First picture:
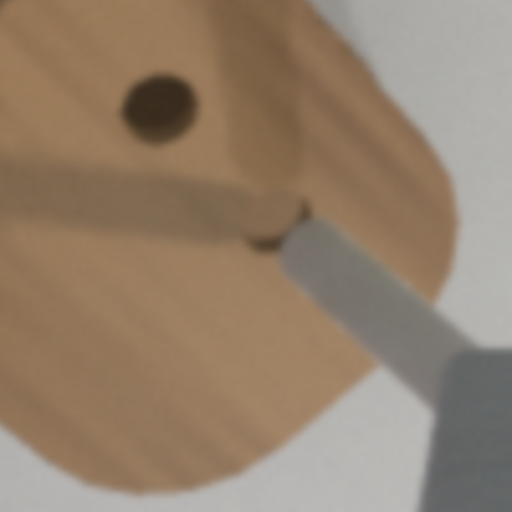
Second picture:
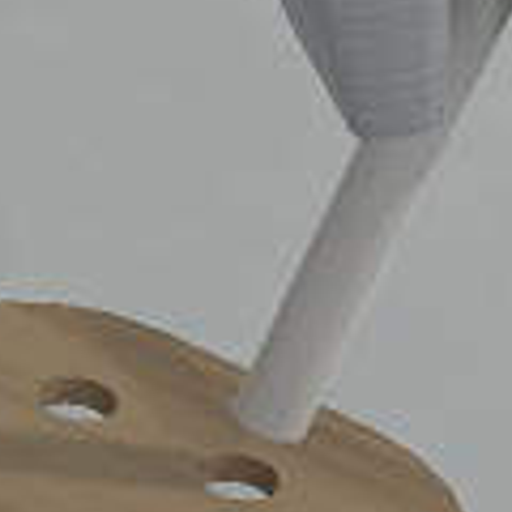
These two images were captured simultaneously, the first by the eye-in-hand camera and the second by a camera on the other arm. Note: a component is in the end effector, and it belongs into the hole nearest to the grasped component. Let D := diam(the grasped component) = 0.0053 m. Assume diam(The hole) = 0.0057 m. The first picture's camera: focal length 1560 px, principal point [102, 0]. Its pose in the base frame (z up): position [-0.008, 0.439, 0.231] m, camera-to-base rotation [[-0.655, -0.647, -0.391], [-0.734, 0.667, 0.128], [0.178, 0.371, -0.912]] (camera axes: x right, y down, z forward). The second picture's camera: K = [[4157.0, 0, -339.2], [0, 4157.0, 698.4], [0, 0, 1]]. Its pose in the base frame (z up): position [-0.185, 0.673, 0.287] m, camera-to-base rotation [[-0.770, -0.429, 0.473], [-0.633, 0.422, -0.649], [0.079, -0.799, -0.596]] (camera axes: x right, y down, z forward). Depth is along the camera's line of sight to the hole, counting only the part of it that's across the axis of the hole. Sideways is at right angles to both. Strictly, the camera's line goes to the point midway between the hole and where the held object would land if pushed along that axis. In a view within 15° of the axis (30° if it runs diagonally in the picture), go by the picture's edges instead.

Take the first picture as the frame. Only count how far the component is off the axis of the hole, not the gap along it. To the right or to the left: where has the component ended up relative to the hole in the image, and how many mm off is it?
To the right, 1.2 mm
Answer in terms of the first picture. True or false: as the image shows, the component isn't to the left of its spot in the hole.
True
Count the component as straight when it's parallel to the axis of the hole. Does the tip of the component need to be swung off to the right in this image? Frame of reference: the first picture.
Yes.
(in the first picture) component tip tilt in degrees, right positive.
-13
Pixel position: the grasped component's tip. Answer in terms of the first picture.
[310, 250]
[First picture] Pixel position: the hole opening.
[275, 221]
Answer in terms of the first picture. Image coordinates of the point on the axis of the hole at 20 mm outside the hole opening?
[363, 378]
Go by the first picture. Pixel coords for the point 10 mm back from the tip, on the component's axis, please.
[388, 319]
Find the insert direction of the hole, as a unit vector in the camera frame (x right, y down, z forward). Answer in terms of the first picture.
[-0.18, -0.37, 0.91]
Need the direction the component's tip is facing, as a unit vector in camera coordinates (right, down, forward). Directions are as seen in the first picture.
[-0.42, -0.33, 0.84]
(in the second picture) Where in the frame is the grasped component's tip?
[267, 420]
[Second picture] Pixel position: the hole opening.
[239, 476]
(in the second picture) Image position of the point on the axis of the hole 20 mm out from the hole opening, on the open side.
[288, 224]
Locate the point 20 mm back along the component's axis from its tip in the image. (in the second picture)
[389, 169]
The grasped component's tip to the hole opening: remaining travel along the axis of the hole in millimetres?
4.5 mm
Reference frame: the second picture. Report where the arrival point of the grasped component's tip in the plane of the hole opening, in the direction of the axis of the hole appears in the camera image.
[256, 475]
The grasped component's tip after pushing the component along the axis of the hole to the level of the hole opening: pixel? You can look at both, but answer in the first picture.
[292, 219]
